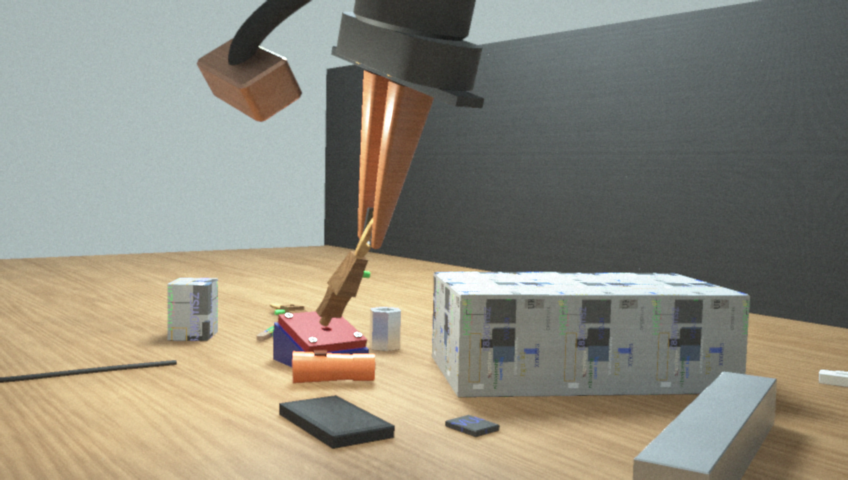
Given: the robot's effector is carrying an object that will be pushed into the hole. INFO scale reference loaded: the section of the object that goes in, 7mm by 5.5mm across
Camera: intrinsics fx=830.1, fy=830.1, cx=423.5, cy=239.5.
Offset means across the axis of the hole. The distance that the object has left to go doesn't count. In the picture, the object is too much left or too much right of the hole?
Too much left
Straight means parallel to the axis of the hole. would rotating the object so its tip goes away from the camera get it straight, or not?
no
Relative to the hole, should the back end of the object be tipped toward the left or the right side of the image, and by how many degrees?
Toward the left side, 16 degrees
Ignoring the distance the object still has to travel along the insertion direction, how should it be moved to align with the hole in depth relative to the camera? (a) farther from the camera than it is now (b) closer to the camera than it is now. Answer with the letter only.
a
